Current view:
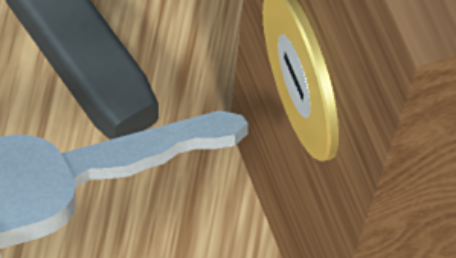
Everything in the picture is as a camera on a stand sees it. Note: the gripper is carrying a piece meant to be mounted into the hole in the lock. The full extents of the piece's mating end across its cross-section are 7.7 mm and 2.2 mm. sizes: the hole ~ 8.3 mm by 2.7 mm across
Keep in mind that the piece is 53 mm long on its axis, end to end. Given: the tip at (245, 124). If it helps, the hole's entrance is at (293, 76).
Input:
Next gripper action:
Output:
Swing the piece's back end 2° toward the bottom of the picture and 5° away from the viewer, pivoting on its tip. Twist it 26° clockwise, as seen from its back end. Shift the piece 5.0 mm toward the top of the picture and 11.7 mm toward the viewer. Then slide it straight in.
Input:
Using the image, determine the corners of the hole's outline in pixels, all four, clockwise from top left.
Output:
(285, 50), (304, 94), (302, 102), (283, 58)
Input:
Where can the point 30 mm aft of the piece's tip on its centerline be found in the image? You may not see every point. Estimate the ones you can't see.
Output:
(70, 172)
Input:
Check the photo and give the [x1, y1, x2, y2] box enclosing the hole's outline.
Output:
[283, 50, 304, 102]
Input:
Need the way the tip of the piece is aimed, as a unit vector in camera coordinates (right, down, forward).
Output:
[0.95, -0.26, 0.19]
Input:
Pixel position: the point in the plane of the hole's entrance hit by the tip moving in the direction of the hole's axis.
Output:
(287, 111)
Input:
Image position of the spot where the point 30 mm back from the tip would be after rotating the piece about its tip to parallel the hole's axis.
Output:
(70, 179)
